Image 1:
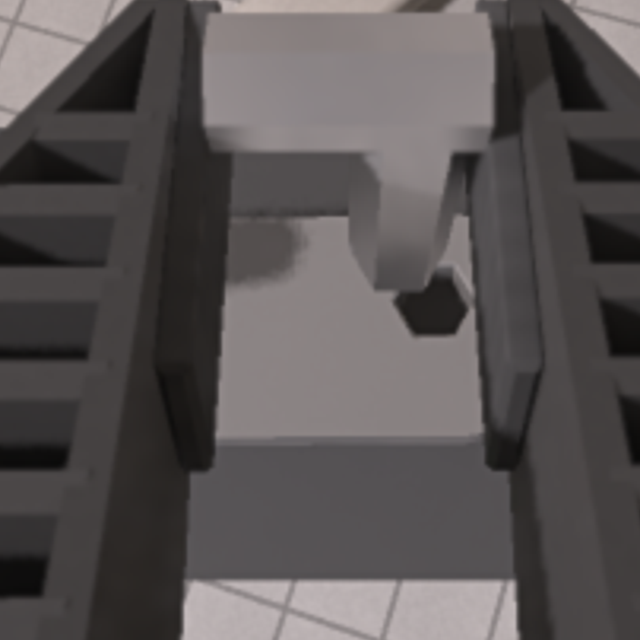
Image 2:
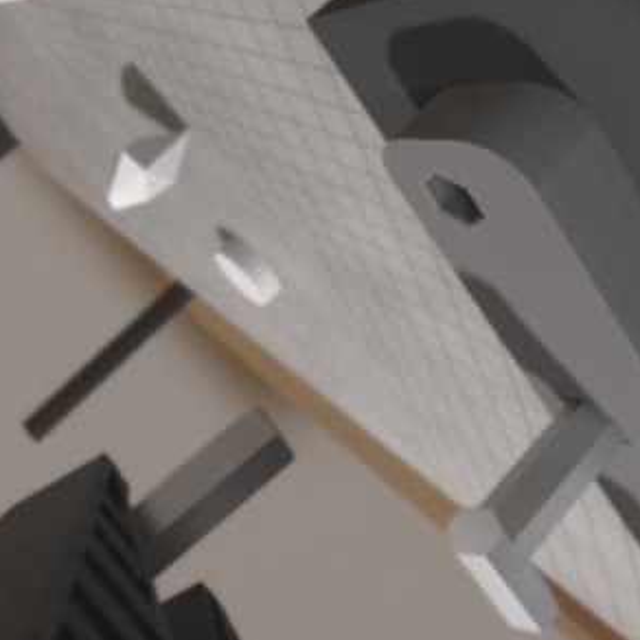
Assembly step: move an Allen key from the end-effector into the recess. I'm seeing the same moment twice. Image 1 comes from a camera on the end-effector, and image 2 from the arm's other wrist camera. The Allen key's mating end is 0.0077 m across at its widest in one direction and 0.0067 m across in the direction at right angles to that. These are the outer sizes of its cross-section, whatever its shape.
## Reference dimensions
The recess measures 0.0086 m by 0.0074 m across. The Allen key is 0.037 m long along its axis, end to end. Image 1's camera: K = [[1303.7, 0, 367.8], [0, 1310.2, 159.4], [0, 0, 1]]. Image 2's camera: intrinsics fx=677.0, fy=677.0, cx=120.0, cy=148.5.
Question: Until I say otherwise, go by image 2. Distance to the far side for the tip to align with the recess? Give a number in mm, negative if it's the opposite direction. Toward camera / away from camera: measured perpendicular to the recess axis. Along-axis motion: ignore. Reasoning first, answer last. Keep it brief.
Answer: Tip at (275, 429), recess at (450, 200)
Gap along the axis ≈ 36.4 mm
Pushed straight in, it lands at (478, 219)
Its miss has a component of 2.1 px to the near side
Scale that way ≈ 3.86 px/mm
Offset = 2.1 / 3.86 = 0.5 mm
=> +0.5

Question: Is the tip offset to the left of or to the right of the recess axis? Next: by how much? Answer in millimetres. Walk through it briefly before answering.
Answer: Tip at (275, 429), recess at (450, 200)
Gap along the axis ≈ 36.4 mm
Pushed straight in, it lands at (478, 219)
Its miss has a component of 34.2 px right
Scale that way ≈ 8.64 px/mm
Offset = 34.2 / 8.64 = 4.0 mm
=> right, 4.0 mm

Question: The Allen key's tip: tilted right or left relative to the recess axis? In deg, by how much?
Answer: right, 5 degrees

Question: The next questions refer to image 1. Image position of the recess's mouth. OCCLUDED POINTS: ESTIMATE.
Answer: (434, 299)

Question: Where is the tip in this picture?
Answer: (397, 251)

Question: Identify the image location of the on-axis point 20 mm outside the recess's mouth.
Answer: (434, 260)

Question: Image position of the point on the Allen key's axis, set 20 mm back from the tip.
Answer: (408, 164)

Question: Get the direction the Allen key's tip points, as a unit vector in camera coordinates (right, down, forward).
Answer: [-0.01, 0.35, 0.94]

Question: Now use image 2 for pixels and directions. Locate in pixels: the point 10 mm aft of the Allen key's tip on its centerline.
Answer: (207, 487)

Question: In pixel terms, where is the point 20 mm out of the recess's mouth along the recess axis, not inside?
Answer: (345, 306)

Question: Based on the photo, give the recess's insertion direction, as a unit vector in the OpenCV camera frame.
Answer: [0.75, -0.63, 0.21]

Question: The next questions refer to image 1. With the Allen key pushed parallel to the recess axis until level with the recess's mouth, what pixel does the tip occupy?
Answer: (407, 325)
